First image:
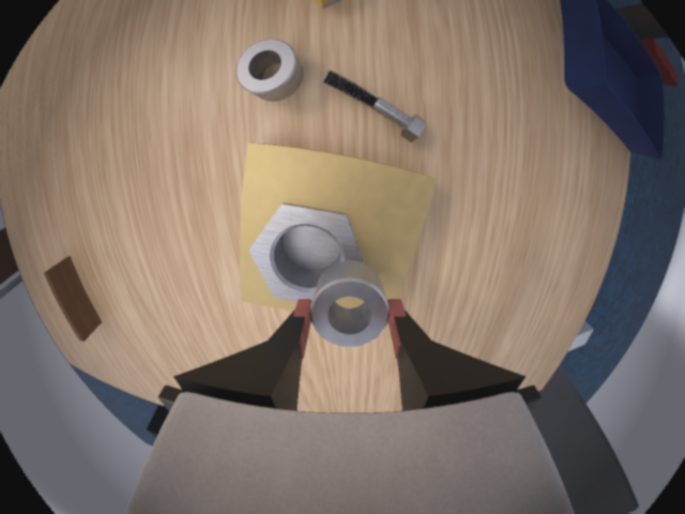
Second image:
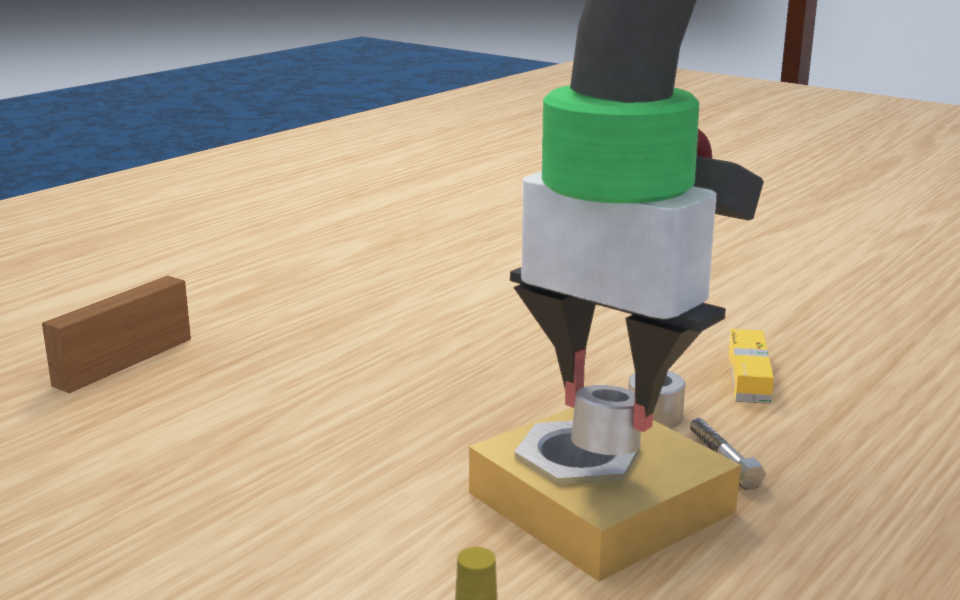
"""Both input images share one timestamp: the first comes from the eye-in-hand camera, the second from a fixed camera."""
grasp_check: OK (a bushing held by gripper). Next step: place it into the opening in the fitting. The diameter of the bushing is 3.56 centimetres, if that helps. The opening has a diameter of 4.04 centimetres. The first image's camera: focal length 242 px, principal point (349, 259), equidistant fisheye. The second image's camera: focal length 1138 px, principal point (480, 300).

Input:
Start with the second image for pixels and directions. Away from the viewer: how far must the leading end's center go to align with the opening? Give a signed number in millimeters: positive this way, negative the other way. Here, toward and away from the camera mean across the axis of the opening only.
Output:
23.1

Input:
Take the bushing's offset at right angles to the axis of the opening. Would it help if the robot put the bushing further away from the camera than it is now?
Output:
Yes

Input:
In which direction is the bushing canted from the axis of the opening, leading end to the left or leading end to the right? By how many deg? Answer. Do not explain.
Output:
left, 4°

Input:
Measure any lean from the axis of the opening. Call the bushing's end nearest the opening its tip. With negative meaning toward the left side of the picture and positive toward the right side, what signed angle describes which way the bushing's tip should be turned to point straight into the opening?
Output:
+4°

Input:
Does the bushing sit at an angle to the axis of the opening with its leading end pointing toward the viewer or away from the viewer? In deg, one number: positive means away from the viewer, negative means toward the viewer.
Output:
-8

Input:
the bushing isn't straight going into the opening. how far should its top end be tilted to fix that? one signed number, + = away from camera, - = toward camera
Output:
-8°
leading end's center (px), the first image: (349, 292)
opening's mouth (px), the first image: (306, 260)
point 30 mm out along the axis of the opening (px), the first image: (298, 288)
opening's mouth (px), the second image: (578, 447)
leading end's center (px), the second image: (605, 442)
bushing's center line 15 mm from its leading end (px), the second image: (608, 414)
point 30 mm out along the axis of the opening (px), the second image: (580, 397)
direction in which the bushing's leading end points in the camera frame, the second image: [-0.08, 0.97, 0.24]
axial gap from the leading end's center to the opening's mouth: 16.8 mm
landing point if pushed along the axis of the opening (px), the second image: (603, 470)
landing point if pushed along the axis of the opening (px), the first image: (349, 276)

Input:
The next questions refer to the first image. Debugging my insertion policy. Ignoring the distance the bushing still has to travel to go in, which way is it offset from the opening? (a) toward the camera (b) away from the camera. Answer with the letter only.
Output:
b

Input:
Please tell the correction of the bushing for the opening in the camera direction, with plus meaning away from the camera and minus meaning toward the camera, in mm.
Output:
-7.5 mm
